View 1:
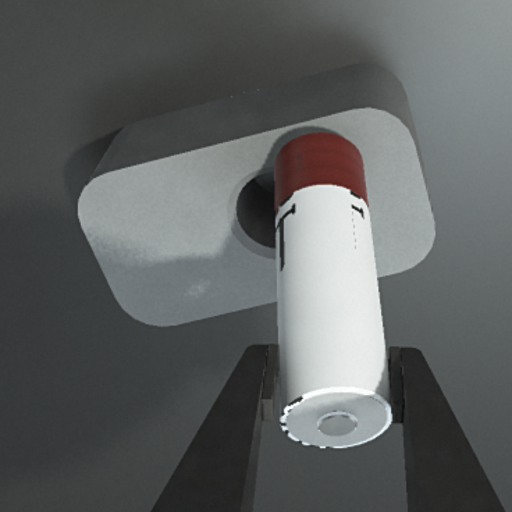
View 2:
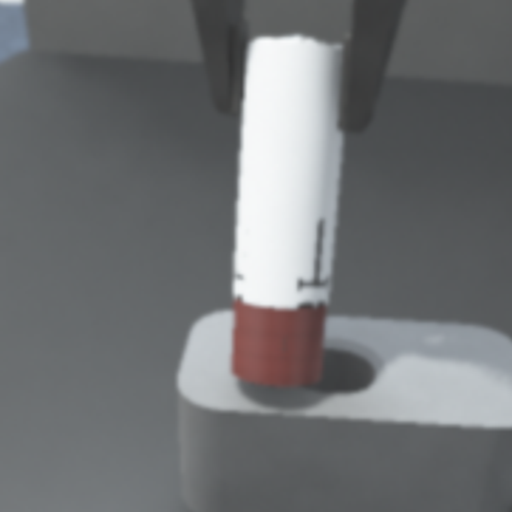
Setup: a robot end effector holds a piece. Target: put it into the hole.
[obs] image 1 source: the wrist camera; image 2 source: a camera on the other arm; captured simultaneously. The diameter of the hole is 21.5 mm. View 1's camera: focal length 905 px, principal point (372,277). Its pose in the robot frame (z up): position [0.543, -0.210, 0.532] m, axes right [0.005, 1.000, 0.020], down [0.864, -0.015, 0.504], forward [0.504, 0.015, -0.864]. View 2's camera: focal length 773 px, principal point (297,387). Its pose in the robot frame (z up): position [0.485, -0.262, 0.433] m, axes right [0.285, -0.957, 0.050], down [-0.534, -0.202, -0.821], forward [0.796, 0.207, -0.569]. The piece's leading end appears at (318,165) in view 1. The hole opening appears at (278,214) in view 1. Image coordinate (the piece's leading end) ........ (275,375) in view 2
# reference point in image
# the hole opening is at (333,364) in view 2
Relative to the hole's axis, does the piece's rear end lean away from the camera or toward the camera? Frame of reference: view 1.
Away

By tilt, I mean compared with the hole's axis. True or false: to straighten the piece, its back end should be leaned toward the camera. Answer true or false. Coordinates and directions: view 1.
true

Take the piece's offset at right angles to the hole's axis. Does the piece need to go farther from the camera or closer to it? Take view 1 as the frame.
Farther from the camera, by 15.7 mm.

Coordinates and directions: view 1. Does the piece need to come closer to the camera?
No.
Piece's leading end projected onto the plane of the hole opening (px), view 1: (319,160)

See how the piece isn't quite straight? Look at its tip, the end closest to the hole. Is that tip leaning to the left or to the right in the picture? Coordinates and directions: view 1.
Left
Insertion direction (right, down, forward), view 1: [-0.02, -0.50, 0.86]
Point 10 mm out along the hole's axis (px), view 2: (336,329)
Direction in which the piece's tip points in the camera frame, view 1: [-0.09, -0.76, 0.65]
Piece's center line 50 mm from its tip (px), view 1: (330,334)
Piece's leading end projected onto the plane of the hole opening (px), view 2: (275,387)
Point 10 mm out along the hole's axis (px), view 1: (276,233)

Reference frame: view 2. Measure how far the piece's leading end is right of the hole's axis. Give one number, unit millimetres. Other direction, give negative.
-13.6
